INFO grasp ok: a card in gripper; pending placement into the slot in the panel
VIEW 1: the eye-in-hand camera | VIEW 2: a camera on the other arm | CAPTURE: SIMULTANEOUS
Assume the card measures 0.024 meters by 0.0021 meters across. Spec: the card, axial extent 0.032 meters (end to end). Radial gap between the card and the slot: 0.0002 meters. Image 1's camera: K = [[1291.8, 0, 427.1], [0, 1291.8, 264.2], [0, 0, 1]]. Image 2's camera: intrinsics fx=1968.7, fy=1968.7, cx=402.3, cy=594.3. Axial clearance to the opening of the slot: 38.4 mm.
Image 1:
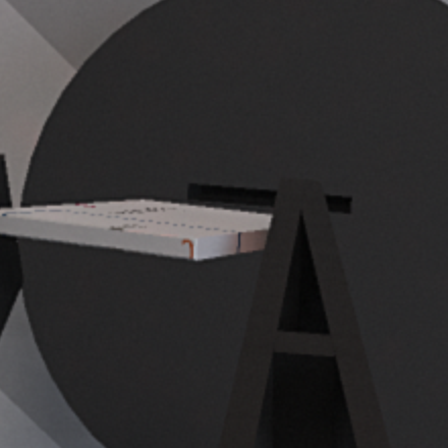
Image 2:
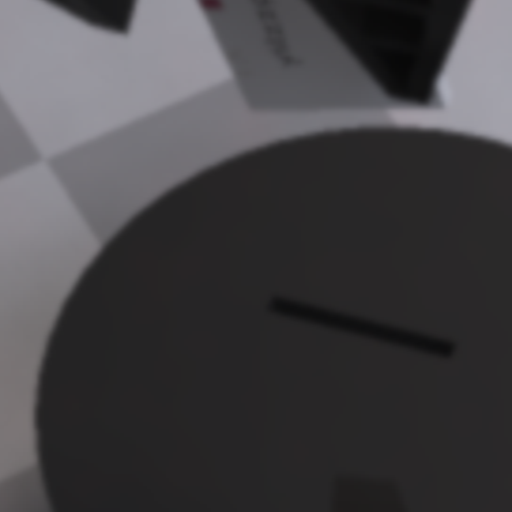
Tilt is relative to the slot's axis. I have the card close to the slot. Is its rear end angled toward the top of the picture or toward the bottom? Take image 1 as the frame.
Top

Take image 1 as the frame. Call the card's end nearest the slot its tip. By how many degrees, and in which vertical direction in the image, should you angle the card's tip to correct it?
3° up

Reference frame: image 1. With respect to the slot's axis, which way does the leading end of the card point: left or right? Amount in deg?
right, 18°

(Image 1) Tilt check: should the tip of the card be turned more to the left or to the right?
left

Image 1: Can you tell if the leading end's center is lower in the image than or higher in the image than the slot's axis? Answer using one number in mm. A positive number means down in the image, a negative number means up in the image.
-1.0

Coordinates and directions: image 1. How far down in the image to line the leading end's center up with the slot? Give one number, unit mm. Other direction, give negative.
+1.0
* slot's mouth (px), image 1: [269, 198]
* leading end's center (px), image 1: [232, 219]
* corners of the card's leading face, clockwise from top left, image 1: [144, 199], [326, 221], [324, 239], [143, 216]
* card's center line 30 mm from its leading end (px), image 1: [95, 233]
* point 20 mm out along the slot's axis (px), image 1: [252, 211]
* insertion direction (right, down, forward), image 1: [-0.01, -0.14, 0.99]
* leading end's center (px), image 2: [349, 104]
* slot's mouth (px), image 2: [360, 326]
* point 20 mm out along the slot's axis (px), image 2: [354, 222]
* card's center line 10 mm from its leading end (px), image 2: [318, 31]
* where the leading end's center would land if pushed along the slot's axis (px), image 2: [362, 320]
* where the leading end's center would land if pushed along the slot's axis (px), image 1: [269, 192]

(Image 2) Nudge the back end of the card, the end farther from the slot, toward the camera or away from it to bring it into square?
Toward the camera

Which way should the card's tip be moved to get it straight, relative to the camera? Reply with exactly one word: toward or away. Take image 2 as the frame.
away
